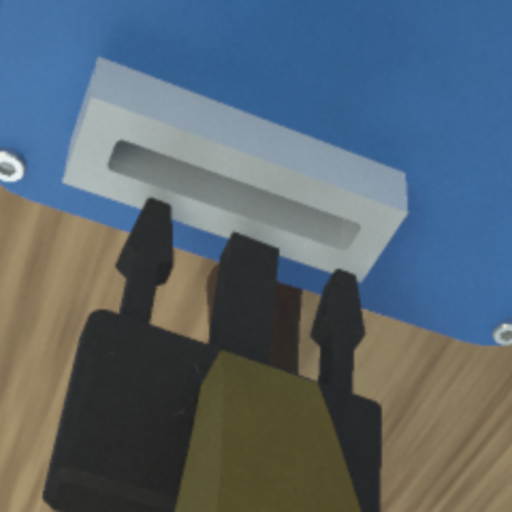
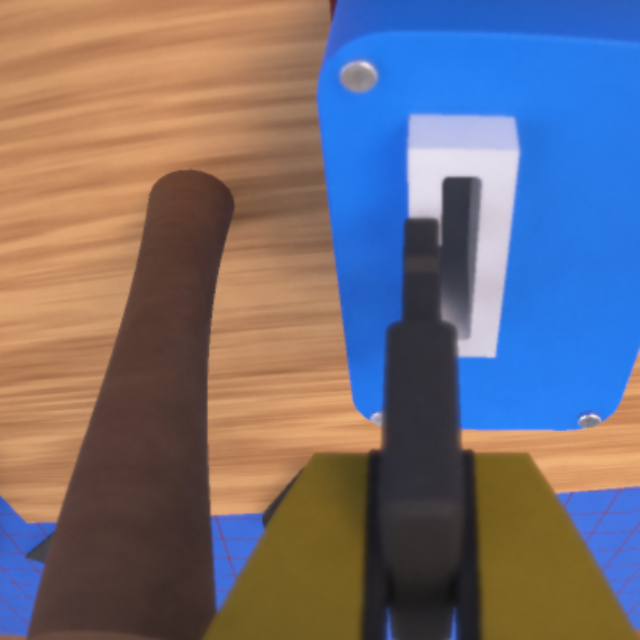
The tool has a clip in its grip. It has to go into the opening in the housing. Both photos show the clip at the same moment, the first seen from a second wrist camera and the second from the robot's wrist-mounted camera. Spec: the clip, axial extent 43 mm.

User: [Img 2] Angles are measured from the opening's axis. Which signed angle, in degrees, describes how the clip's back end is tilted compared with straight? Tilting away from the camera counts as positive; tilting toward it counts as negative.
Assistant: -3°

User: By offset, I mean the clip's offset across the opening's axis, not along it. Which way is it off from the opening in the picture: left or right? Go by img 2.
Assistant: Left

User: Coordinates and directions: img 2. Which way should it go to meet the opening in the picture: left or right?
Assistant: Right

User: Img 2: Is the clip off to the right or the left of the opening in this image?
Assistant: The left

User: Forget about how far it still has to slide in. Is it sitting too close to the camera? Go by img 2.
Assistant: No

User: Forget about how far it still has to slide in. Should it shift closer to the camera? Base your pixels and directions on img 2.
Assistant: Yes

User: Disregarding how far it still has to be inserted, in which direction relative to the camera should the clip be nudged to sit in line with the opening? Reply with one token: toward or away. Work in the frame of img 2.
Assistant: toward
